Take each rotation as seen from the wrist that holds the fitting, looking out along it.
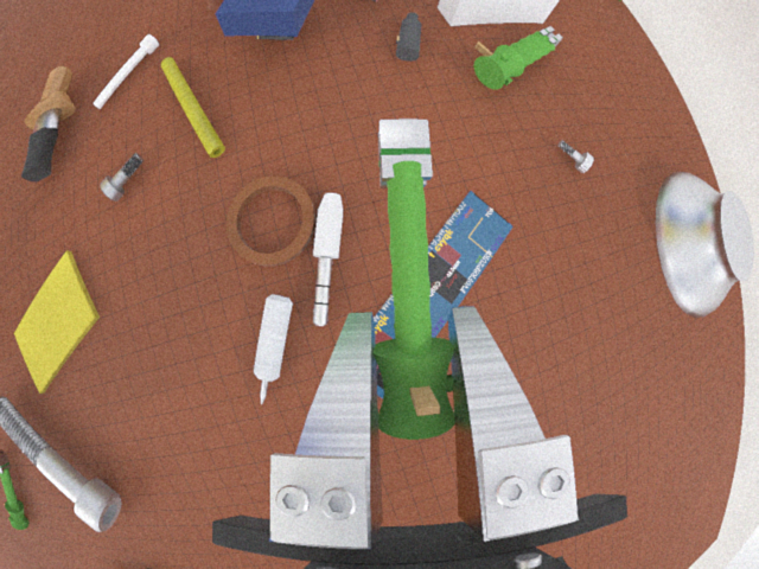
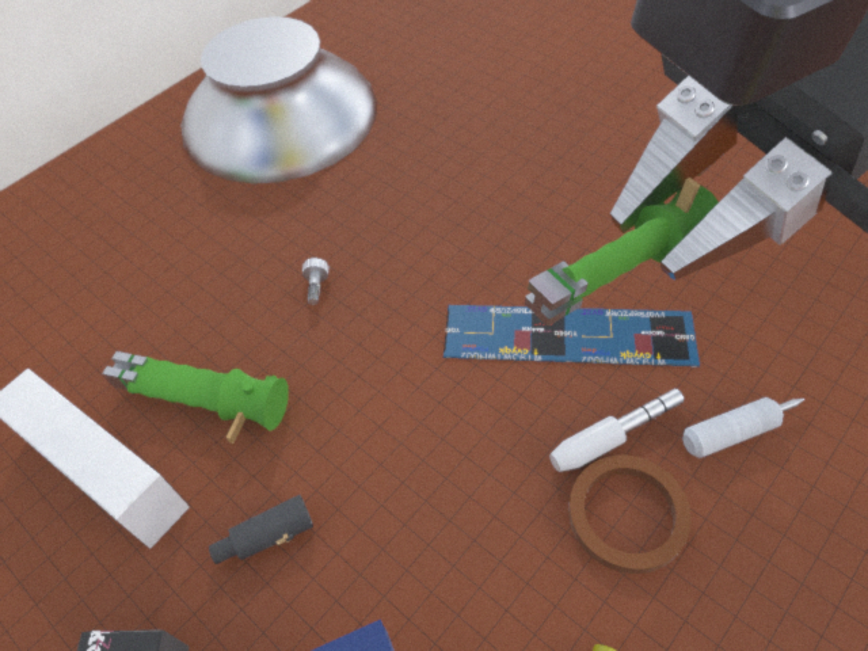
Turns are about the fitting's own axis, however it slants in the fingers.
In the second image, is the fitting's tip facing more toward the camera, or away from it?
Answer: Toward
